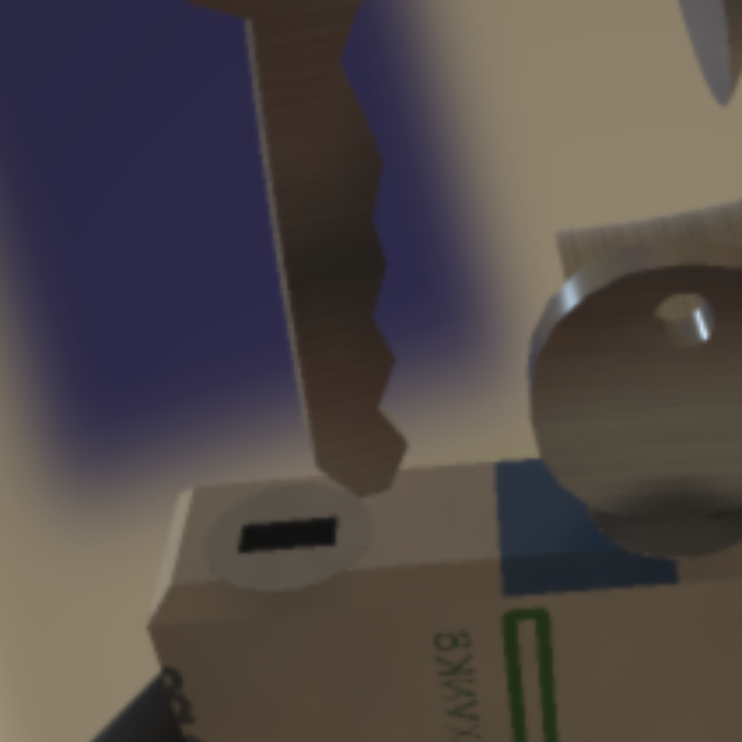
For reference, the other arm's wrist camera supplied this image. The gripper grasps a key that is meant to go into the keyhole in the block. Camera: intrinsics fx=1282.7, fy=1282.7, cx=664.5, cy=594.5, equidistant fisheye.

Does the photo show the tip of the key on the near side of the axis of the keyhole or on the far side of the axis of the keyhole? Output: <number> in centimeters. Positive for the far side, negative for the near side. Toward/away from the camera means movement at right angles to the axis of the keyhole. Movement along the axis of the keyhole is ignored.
-0.8
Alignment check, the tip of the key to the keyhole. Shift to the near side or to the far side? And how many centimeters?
0.8 cm to the far side
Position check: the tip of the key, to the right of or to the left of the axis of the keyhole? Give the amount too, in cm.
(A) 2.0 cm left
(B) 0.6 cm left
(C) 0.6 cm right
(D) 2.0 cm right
C
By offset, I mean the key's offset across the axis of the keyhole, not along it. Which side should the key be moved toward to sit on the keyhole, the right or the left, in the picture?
left
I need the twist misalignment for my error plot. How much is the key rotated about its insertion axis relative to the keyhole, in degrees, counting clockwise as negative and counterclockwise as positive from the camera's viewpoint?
18°
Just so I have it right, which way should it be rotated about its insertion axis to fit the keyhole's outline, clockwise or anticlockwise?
Clockwise
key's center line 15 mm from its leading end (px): (339, 272)
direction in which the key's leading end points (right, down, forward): [-0.02, 0.76, 0.65]
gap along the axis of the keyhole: 0.9 cm
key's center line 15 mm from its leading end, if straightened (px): (339, 272)
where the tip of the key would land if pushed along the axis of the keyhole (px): (385, 586)
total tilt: 0°
